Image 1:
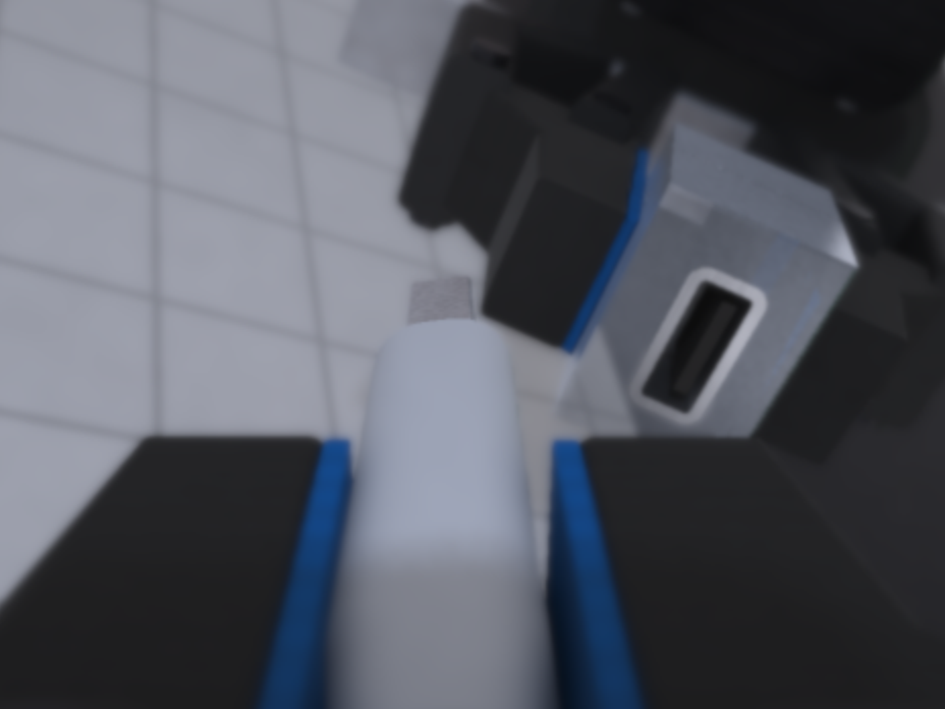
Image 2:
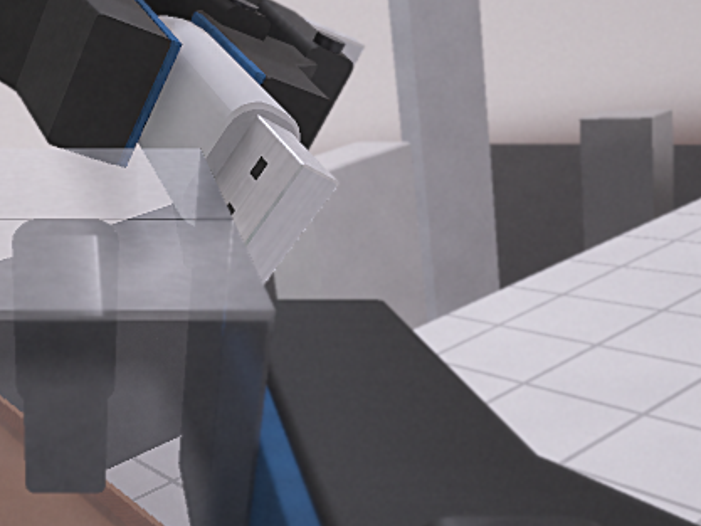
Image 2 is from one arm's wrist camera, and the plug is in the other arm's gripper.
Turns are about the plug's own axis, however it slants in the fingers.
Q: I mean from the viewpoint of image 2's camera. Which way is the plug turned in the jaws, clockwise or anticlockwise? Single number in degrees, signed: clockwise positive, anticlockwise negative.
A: +8
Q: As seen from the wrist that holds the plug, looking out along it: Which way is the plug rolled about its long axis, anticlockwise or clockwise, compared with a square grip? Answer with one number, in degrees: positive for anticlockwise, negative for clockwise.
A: +8
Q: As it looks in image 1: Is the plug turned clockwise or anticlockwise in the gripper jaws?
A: Anticlockwise
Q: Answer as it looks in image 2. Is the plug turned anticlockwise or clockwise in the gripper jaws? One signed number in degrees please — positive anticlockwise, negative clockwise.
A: -8
